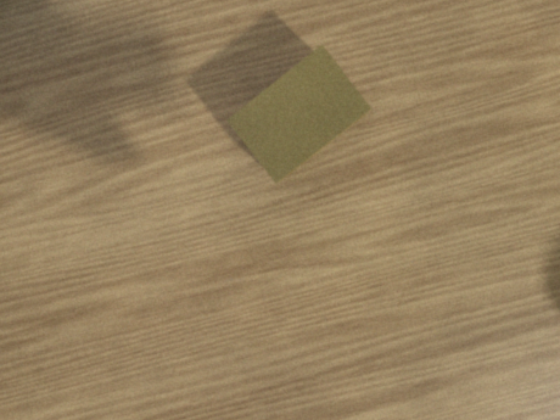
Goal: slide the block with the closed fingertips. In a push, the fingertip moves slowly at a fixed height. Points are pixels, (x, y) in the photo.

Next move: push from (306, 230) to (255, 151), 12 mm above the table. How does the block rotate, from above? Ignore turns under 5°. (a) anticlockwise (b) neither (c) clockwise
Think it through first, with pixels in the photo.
In the photo, it goes mostly up.
The center of mass is at (299, 117).
The push's line passes left of the center of mass.
Pushing up, left of the center of mass, turns it clockwise.
Answer: c
